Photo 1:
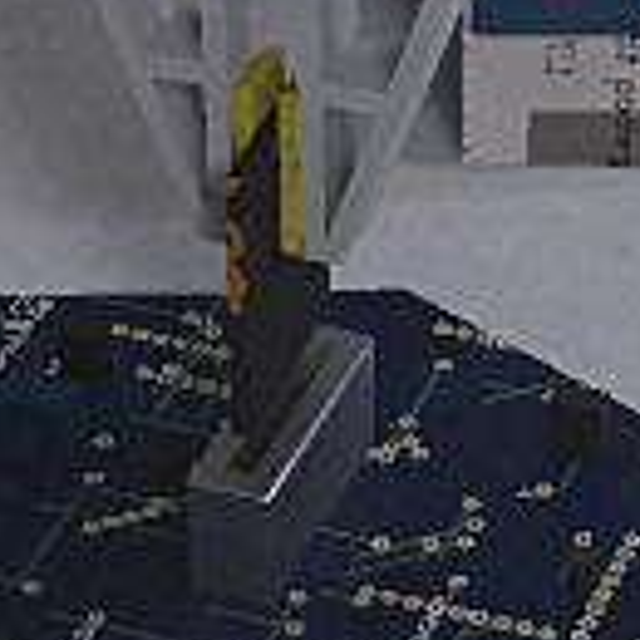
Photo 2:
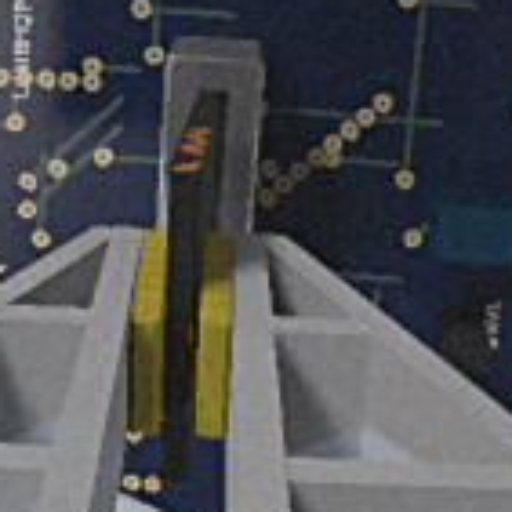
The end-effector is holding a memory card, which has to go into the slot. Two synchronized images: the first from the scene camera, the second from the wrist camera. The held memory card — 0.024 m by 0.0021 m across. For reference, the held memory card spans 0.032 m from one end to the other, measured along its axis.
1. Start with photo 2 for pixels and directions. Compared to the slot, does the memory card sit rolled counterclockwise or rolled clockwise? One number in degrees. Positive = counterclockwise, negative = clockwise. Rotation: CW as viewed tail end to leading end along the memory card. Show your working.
Across its leading end, its midline runs from [189, 223] to [211, 224]
Matched to the slot, that would run from [189, 223] to [211, 225]
So it's rolled about 1° counterclockwise
Answer: 1
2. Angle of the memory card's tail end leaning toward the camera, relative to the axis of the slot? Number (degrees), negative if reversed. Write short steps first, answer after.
Leading end at [200, 224]
30 mm back along its center line: [179, 323]
If it were straight, that would be at [186, 340]
The difference has a component of 15.0 px toward the camera
At about 12.76 px/mm, that's 15.0 / 12.76 = 1.2 mm
Its tail end leans asin(1.2 / 30) = 2° that way, so its leading end points away from the camera
Answer: 2
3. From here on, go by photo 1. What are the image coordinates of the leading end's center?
[282, 369]
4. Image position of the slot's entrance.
[282, 405]
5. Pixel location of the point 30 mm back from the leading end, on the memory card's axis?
[277, 129]
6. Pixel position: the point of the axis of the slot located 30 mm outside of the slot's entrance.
[276, 162]
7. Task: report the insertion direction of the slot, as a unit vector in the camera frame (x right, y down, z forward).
[-0.02, 0.75, 0.66]
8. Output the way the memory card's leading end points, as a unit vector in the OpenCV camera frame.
[-0.03, 0.72, 0.69]
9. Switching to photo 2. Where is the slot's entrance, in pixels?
[204, 213]
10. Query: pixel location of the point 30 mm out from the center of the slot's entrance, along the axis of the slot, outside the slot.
[192, 320]
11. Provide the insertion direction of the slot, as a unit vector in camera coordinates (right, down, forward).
[0.05, -0.36, 0.93]
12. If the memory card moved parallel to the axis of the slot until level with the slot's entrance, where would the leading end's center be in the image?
[202, 210]
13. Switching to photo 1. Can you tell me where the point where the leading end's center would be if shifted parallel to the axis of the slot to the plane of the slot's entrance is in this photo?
[283, 408]
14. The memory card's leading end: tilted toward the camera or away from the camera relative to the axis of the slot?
away
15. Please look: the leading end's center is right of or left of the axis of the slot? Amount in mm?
right, 0.1 mm
